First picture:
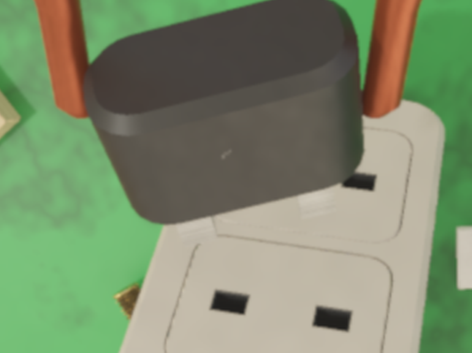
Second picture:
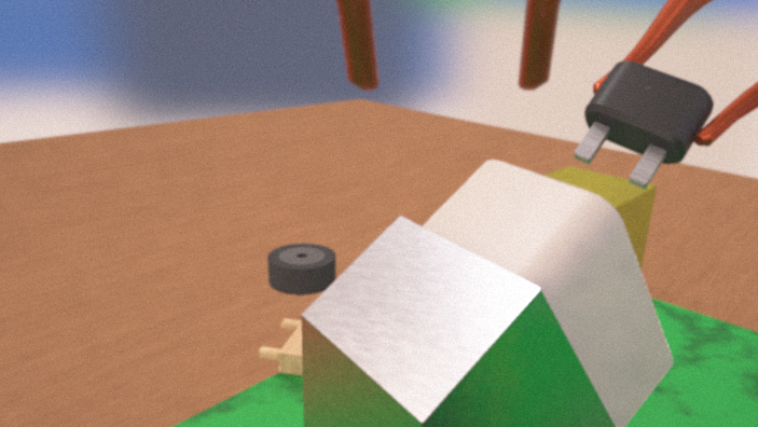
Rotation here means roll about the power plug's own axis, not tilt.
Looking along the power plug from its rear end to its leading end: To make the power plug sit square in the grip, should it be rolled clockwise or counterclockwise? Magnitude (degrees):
9° clockwise
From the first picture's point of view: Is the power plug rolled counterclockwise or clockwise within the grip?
Counterclockwise
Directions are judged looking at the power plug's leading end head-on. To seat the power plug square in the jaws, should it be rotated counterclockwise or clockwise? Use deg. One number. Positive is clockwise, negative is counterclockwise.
-9
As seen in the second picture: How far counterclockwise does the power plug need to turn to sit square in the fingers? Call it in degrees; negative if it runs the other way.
9
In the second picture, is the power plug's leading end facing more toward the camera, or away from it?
Toward
